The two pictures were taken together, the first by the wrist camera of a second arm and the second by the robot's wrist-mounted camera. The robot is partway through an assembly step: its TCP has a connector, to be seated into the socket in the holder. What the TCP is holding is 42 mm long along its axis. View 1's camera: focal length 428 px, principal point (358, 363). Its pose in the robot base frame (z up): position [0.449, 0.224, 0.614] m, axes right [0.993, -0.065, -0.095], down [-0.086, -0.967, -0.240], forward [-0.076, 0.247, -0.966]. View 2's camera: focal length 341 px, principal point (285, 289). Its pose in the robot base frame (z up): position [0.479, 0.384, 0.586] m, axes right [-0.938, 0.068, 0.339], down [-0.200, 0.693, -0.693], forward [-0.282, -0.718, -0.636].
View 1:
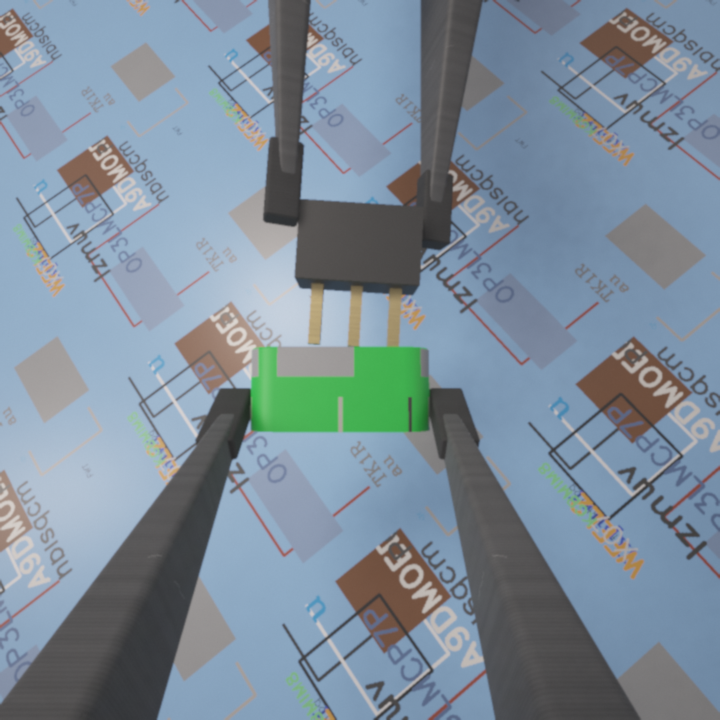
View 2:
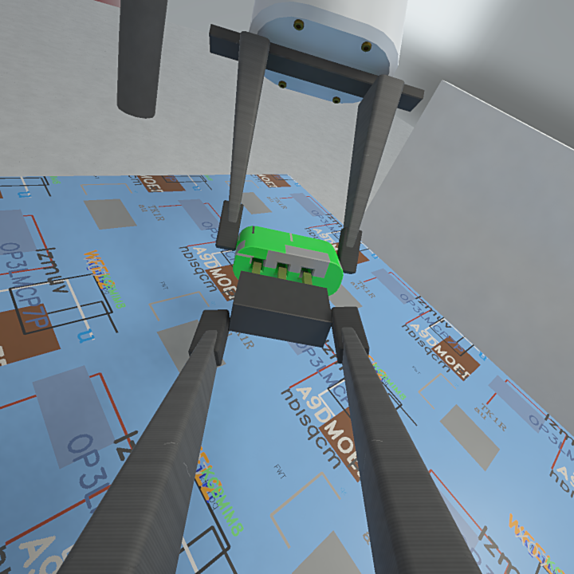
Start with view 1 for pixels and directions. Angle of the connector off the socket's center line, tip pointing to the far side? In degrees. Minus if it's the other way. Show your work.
Tip at (353, 346)
30 mm back along its center line: (359, 250)
If it were straight, that would be at (353, 250)
The difference has a component of 0.0 px to the near side
At about 1.07 px/mm, that's 0.0 / 1.07 = 0.0 mm
Its back end leans asin(0.0 / 30) = 0° that way
So: 0
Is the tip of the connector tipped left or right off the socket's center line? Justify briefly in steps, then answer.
Tip at (353, 346)
30 mm back along its center line: (359, 250)
If it were straight, that would be at (353, 250)
The difference has a component of 5.7 px right
At about 3.22 px/mm, that's 5.7 / 3.22 = 1.8 mm
Its back end leans asin(1.8 / 30) = 3° that way, so its tip points left
So: Left
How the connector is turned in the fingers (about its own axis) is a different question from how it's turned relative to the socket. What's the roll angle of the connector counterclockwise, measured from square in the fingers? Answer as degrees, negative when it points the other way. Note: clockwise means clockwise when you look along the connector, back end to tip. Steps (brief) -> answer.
Across its tip, its midline runs from (308, 343) to (398, 349)
Square in the fingers, that would run from (308, 342) to (395, 350)
So it's rolled about 15° clockwise
So: -15
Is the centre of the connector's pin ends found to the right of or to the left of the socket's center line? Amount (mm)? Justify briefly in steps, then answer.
Tip at (353, 346), socket at (353, 349)
Gap along the axis ≈ 1.0 mm
Pushed straight in, it lands at (353, 349)
Its miss has a component of 0.0 px left
Scale that way ≈ 3.27 px/mm
Offset = 0.0 / 3.27 = 0.0 mm
So: 0.0 mm
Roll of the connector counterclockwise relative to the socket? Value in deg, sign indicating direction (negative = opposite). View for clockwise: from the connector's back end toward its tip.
1
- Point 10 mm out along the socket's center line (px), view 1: (353, 317)
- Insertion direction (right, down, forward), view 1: [0.00, 1.00, -0.07]
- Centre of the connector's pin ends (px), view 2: (281, 270)
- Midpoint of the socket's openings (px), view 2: (281, 269)
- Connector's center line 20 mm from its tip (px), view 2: (281, 293)
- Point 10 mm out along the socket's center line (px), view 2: (282, 280)
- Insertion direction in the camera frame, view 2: [-0.05, -0.54, 0.84]
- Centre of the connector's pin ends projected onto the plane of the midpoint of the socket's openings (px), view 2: (281, 269)
